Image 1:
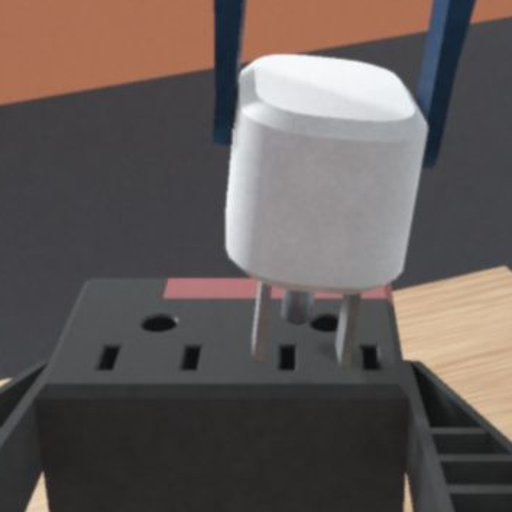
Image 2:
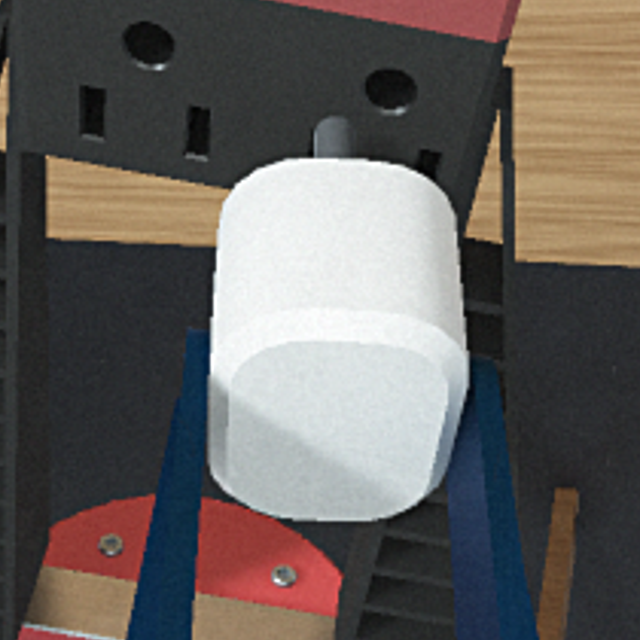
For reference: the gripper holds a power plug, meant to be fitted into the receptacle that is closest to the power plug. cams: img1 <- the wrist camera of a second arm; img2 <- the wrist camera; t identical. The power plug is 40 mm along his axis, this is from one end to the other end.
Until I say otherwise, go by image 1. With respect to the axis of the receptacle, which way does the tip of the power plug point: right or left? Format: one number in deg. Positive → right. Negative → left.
-7
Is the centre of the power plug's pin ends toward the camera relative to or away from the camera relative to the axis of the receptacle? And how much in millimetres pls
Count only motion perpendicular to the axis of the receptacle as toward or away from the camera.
Toward, 4.3 mm
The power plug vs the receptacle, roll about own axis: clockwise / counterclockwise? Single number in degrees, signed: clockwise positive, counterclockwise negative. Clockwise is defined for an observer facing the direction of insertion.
-4
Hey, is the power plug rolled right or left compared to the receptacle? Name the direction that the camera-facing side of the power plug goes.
Right
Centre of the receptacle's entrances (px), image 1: (328, 340)
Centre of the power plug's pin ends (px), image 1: (297, 337)
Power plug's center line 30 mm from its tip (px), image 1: (322, 152)
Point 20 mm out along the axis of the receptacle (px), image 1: (329, 223)
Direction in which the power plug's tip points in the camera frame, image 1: [-0.12, 0.90, 0.43]
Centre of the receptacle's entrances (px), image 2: (380, 132)
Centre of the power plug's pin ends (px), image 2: (331, 170)
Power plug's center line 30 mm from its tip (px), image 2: (332, 364)
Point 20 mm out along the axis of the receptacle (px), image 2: (363, 250)
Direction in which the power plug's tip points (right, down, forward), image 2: [0.01, -0.79, 0.61]
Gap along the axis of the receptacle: 3.0 mm
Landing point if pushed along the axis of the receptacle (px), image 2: (334, 153)
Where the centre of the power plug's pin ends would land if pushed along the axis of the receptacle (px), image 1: (297, 354)
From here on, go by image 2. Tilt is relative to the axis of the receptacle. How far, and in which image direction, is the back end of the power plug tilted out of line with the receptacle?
7° to the right
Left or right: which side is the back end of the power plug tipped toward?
Right
